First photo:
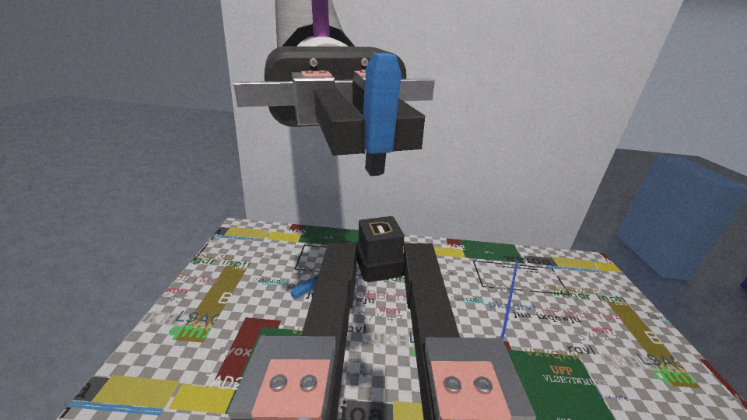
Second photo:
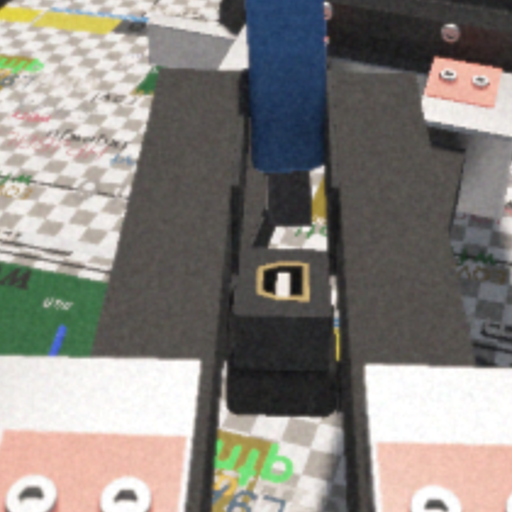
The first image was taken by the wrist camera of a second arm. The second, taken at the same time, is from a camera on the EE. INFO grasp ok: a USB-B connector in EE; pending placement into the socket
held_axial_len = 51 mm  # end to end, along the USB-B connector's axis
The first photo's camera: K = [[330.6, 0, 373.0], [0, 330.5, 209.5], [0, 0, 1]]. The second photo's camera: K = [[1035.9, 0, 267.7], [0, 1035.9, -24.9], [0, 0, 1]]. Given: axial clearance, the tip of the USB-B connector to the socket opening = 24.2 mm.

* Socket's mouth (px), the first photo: (381, 227)
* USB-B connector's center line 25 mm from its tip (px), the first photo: (379, 120)
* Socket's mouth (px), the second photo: (283, 280)

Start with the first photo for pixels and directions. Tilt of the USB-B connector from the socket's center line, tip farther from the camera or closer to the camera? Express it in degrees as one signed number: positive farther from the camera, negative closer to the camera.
+3

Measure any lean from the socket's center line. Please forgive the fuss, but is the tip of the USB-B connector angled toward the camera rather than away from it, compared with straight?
No
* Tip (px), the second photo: (288, 214)
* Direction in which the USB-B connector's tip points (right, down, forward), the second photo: [0.02, 0.93, 0.36]

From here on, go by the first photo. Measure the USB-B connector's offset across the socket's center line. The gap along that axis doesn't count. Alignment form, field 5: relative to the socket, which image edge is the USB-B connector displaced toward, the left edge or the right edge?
Left edge

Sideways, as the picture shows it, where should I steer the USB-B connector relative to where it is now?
Further right
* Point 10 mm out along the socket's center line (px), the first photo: (381, 209)
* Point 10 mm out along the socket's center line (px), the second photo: (283, 238)

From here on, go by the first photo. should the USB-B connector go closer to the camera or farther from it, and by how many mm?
closer to the camera, 10.8 mm

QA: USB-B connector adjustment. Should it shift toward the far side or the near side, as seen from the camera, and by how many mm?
Near side, 10.8 mm
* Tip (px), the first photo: (374, 172)

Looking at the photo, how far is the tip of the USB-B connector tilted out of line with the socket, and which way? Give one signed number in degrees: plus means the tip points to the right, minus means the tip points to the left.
-3°
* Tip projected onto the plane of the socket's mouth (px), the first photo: (373, 215)

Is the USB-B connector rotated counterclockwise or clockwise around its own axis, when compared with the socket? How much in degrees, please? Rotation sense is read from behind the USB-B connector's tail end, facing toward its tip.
5° counterclockwise
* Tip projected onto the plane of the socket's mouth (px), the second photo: (285, 324)
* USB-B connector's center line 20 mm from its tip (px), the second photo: (286, 110)

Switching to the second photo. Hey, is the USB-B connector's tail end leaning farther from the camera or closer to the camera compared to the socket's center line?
Farther
